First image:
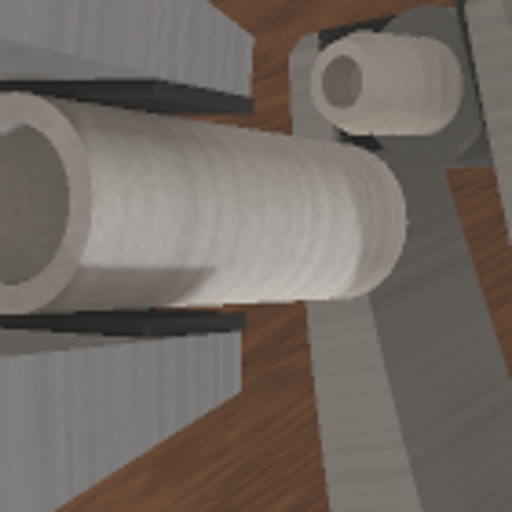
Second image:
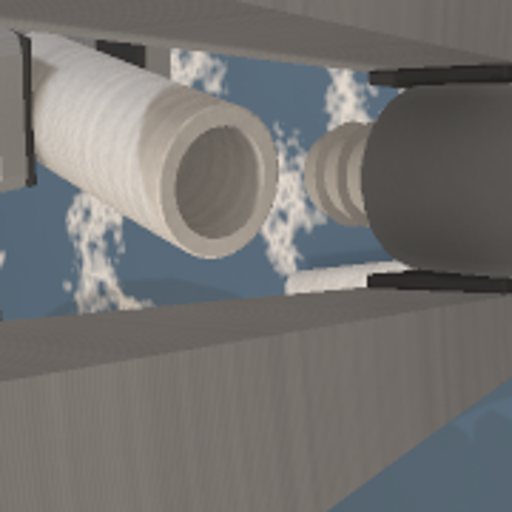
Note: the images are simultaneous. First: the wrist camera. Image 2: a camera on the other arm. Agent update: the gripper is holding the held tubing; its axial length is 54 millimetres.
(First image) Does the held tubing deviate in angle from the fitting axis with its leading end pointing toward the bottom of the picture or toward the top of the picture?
Down
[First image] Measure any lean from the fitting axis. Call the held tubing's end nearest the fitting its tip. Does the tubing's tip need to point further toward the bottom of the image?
No
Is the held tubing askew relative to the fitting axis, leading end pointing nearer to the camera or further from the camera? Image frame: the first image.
Further
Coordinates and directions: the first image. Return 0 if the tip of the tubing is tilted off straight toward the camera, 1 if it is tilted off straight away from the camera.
1
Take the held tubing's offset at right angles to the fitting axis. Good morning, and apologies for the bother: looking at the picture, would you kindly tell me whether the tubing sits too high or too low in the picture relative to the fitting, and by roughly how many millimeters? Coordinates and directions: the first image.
Too low, by 14 mm
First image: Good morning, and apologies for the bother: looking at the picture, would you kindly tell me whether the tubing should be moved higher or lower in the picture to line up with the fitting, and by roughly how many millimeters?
Higher, by 14 mm
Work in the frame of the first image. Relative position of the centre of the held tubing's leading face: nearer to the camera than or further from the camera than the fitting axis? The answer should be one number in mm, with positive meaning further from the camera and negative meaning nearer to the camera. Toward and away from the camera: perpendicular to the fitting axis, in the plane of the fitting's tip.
-1
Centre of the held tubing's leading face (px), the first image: (340, 221)
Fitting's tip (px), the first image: (342, 82)
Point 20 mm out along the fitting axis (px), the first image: (214, 75)
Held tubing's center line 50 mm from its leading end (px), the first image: (40, 205)
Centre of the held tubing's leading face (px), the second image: (220, 182)
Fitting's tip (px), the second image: (333, 173)
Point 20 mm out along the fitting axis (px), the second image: (234, 168)
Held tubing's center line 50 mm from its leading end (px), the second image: (46, 96)
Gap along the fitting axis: 2 mm
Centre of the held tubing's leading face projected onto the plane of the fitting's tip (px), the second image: (230, 183)
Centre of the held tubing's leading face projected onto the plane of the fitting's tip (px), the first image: (351, 220)
